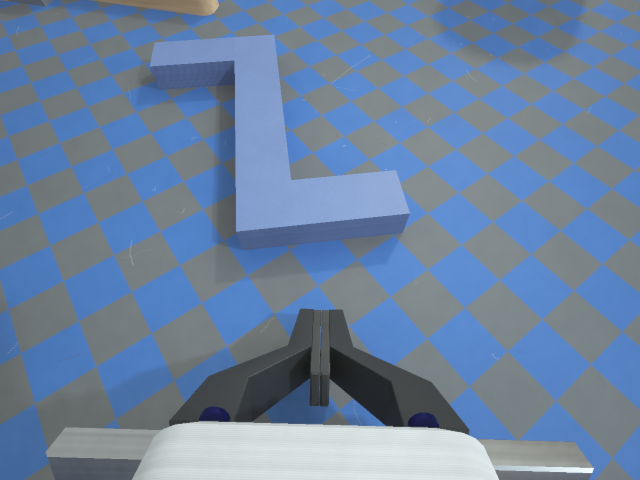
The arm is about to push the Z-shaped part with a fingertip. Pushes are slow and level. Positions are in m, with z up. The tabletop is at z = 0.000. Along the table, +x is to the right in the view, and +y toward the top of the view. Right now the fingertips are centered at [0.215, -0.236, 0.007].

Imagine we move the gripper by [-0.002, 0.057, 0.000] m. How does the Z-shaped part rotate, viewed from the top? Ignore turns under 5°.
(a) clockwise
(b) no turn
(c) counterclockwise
c
